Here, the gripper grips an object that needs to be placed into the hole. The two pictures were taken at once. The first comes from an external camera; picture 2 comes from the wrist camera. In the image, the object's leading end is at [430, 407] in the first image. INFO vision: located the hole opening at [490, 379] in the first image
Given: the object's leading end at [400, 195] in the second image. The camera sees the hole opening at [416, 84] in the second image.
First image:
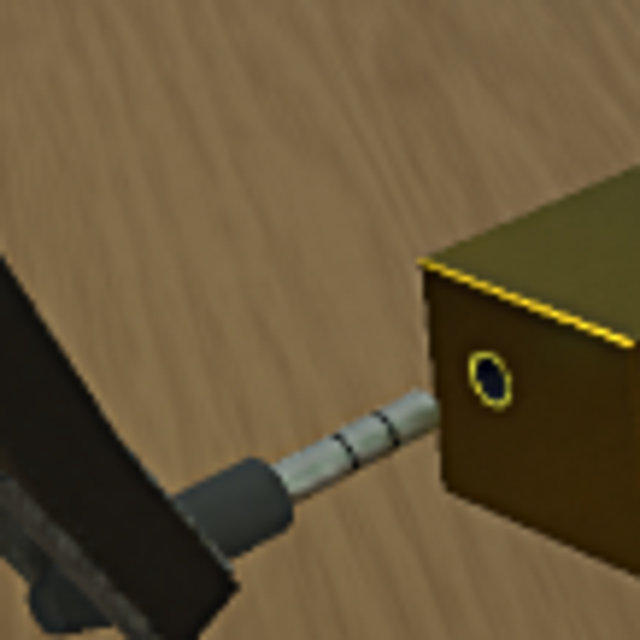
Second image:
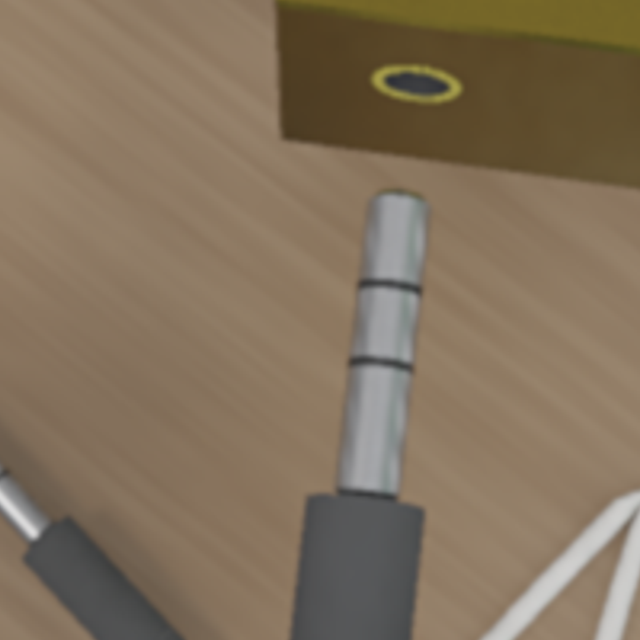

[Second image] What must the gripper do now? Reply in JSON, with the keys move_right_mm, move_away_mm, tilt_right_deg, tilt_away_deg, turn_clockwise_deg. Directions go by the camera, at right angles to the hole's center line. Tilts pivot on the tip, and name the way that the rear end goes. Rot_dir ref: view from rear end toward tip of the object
{"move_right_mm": 0.0, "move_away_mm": 0.0, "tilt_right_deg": -2, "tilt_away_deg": -2, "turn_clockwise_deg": 0}
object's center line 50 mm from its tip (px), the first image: [146, 557]
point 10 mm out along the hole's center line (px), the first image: [437, 404]
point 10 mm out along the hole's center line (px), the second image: [402, 181]
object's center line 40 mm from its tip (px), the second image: [353, 608]
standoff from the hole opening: 1.1 cm
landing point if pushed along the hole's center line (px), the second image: [416, 84]
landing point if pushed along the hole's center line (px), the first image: [490, 379]
